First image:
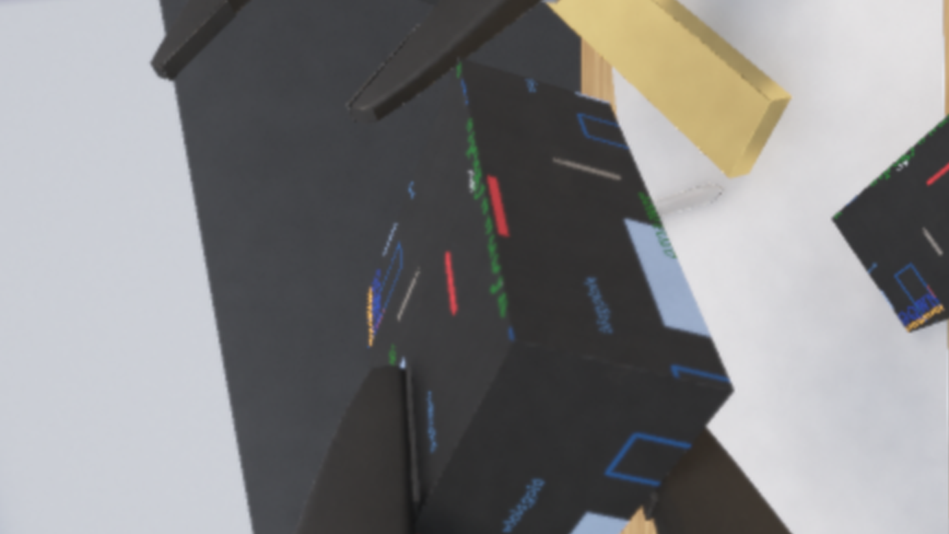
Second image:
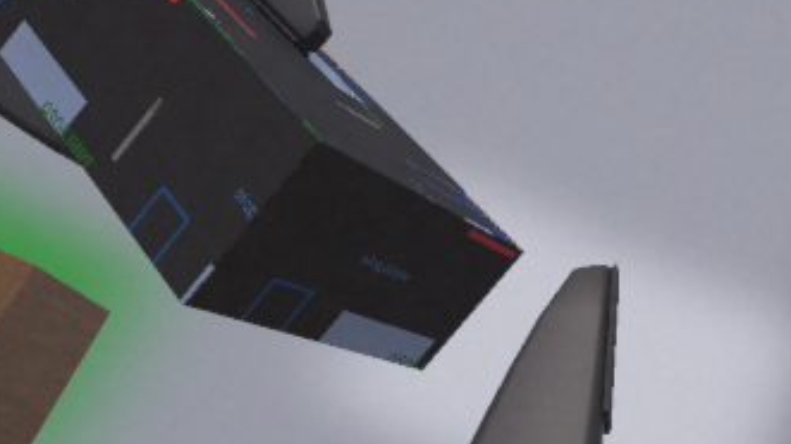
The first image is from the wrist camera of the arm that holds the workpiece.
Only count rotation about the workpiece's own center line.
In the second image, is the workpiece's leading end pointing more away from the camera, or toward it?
Toward
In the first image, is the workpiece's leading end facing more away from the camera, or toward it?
Away
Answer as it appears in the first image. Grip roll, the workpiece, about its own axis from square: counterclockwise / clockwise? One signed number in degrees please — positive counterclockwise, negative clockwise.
-16
